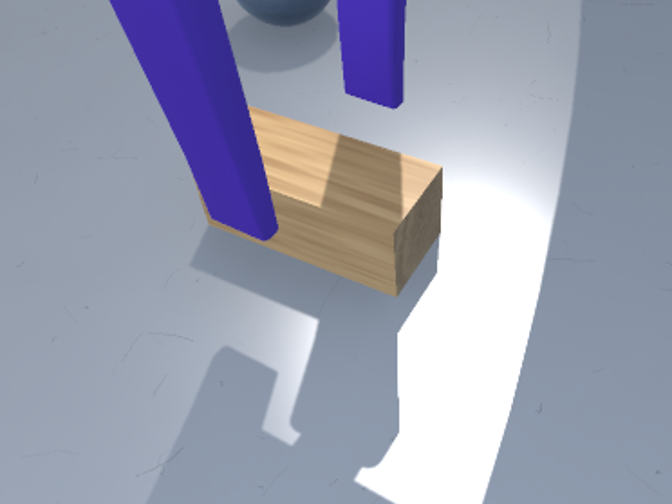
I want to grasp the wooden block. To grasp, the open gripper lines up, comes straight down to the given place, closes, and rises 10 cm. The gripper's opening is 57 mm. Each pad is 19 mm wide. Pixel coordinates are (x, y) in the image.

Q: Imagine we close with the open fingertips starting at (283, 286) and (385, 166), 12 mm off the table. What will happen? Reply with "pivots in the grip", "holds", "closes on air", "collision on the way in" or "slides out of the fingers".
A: holds
